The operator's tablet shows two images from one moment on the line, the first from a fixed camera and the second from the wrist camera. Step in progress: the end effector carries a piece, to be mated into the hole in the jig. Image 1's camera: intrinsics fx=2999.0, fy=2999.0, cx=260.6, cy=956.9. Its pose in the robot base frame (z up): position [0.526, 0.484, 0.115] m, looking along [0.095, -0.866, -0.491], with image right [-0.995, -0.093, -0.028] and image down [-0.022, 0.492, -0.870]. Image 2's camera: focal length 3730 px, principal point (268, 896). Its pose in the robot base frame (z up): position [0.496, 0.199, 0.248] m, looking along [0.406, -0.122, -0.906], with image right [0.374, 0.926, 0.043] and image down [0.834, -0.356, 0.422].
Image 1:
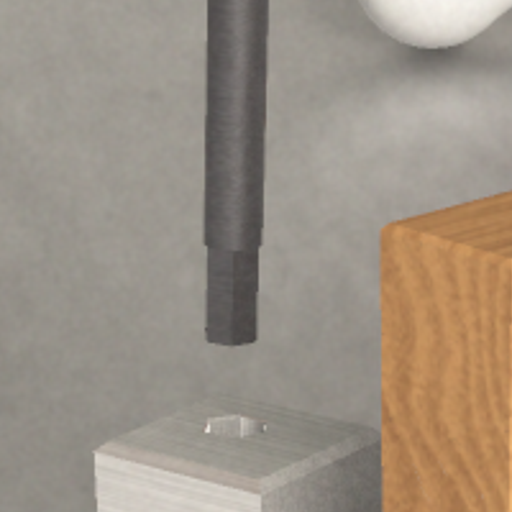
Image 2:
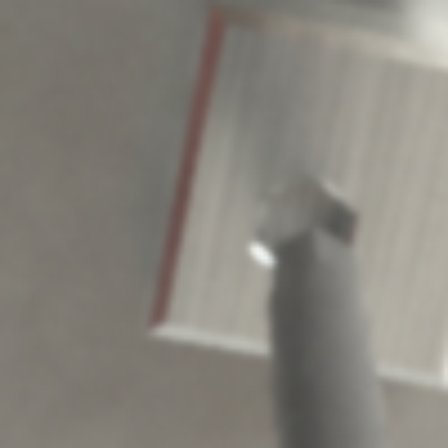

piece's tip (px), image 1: (230, 338)
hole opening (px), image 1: (235, 425)
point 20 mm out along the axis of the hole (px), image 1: (228, 236)
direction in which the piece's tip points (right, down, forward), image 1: [-0.03, 0.87, 0.49]
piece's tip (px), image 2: (312, 271)
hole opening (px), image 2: (305, 230)
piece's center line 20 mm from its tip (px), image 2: (321, 348)
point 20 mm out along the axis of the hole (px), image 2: (322, 316)
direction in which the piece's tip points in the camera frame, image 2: [-0.01, -0.38, 0.93]
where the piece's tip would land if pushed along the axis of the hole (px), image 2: (304, 232)
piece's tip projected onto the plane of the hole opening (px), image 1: (233, 425)
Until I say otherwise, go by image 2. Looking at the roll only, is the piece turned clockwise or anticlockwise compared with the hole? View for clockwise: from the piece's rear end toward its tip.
anticlockwise
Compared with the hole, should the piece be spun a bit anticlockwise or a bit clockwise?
clockwise
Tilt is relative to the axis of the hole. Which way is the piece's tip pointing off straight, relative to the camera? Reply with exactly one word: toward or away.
away
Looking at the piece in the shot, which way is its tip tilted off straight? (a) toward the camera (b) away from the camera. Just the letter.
b
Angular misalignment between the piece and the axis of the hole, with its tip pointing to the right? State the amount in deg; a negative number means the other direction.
1
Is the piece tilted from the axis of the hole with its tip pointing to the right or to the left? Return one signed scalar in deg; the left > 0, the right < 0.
-1
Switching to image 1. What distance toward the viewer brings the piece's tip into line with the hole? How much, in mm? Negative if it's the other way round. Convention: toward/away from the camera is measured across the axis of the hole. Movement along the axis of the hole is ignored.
0
